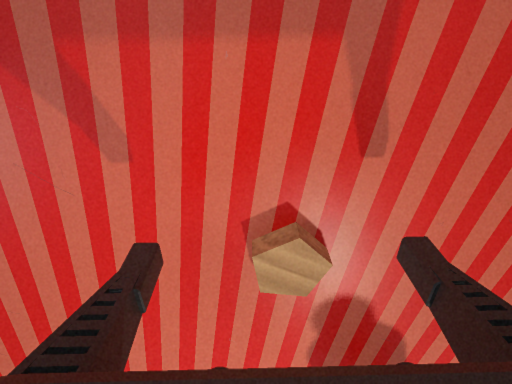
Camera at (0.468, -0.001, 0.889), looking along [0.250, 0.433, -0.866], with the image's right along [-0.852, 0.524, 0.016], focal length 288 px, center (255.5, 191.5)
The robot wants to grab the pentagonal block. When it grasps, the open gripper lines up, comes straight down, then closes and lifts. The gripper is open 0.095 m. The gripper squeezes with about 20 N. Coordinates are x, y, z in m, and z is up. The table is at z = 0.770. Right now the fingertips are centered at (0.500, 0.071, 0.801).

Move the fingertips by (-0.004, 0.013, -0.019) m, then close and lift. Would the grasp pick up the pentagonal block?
No

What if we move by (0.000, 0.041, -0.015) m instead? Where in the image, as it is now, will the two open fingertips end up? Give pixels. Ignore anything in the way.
(223, 285) and (410, 280)

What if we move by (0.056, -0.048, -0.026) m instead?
(13, 196) and (221, 192)
